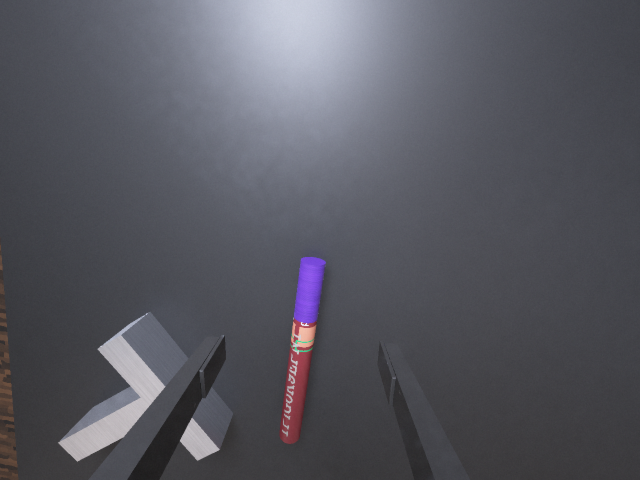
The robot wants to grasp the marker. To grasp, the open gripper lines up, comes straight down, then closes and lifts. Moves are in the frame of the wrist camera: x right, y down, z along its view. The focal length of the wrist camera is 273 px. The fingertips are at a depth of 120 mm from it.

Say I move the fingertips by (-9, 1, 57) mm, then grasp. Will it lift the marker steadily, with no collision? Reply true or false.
false

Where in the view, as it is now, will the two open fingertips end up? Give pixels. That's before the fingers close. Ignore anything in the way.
(241, 314) and (345, 317)
